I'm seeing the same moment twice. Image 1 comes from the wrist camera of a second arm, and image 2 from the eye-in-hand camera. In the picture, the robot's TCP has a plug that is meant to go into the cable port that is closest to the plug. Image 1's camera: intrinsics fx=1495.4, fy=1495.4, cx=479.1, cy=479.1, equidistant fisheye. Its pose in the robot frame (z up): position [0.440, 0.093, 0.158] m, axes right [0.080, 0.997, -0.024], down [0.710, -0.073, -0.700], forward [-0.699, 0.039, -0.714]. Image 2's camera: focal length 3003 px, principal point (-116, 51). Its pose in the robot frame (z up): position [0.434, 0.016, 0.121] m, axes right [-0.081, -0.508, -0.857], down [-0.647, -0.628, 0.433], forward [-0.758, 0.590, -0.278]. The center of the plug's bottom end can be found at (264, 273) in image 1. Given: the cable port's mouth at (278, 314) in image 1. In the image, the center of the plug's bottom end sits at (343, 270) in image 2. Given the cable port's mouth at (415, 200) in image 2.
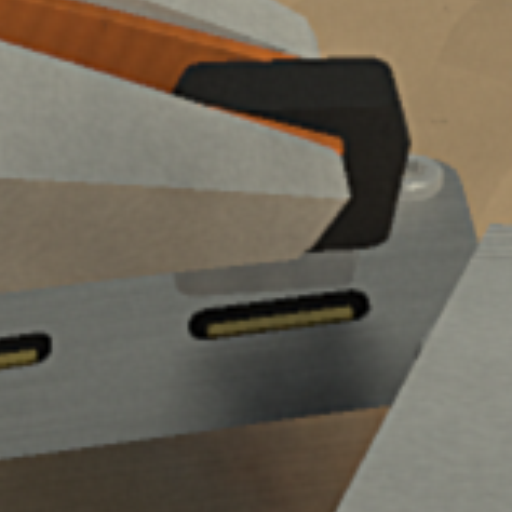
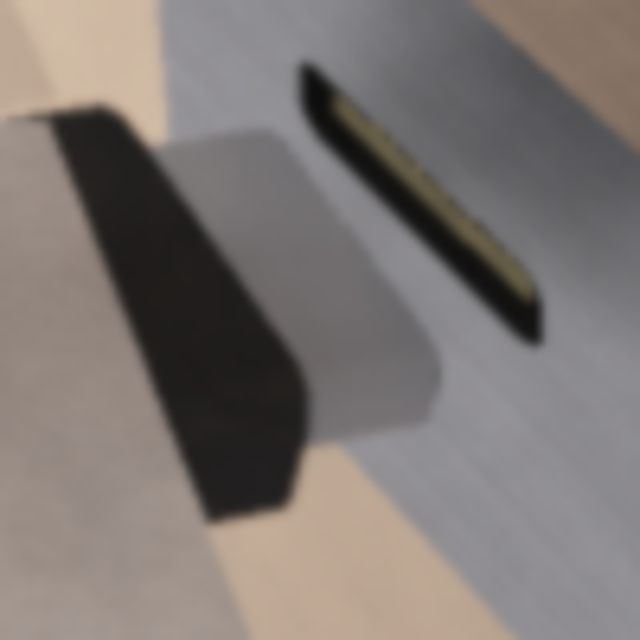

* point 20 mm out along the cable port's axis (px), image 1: (255, 146)
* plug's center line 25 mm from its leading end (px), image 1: (288, 94)
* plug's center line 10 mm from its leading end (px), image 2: (142, 305)
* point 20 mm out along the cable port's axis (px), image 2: (45, 404)
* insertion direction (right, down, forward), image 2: [0.86, -0.43, 0.28]
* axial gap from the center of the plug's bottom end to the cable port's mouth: 4.7 mm
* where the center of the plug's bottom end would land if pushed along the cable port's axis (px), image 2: (426, 224)
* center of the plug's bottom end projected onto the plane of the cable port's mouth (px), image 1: (270, 310)

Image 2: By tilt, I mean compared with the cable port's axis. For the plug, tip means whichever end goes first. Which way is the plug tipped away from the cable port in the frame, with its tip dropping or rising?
dropping

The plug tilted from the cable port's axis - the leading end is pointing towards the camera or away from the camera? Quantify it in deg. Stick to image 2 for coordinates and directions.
away, 7°

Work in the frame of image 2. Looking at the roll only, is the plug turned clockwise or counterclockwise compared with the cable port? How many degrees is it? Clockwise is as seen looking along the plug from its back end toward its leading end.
counterclockwise, 4°

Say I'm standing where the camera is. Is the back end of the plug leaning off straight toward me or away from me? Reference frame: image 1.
Toward

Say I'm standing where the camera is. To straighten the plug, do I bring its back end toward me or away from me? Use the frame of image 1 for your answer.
Away

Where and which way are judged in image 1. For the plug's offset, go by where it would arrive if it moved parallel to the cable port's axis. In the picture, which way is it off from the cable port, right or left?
left

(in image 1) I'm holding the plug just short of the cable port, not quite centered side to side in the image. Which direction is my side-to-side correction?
Rightward.
